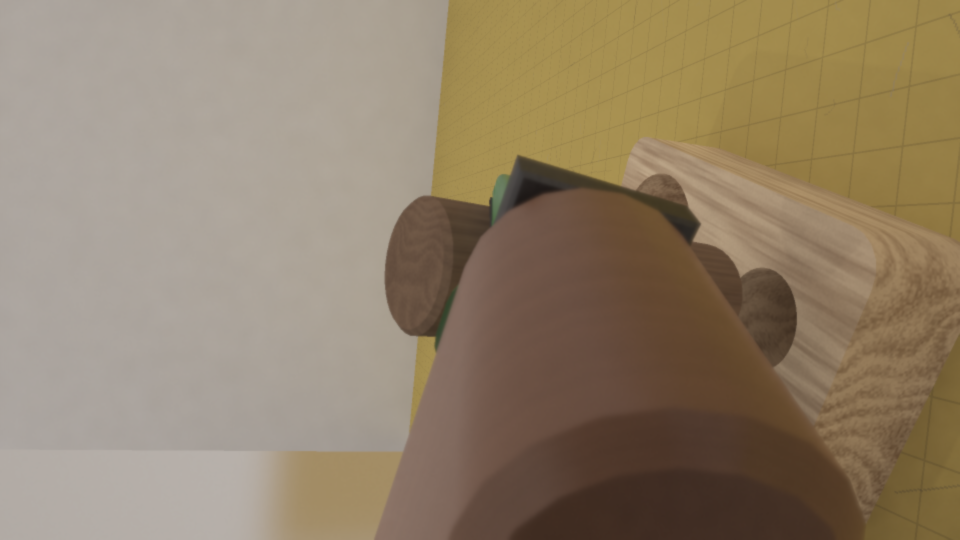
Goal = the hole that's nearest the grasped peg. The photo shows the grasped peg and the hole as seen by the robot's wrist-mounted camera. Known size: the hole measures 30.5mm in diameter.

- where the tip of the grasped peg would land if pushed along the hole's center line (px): x=762, y=301
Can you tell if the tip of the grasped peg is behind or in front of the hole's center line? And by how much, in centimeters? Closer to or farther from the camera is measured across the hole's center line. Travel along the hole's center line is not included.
0.13 cm in front
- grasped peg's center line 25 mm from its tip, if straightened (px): x=620, y=289
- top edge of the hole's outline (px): x=761, y=267
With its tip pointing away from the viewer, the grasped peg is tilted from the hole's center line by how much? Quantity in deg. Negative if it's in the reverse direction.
16
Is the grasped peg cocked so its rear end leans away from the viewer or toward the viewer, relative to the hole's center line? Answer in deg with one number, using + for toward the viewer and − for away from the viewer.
16
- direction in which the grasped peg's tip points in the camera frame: [0.84, 0.09, 0.53]
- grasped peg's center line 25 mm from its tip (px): x=636, y=289
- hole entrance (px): x=758, y=319
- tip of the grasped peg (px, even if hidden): x=699, y=296
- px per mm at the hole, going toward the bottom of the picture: 3.4
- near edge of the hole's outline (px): x=796, y=322
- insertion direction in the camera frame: [0.96, 0.08, 0.28]
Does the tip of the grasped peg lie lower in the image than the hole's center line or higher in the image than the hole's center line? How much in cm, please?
0.52 cm higher
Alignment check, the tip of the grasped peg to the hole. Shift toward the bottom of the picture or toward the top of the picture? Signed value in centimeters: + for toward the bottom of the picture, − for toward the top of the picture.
0.52
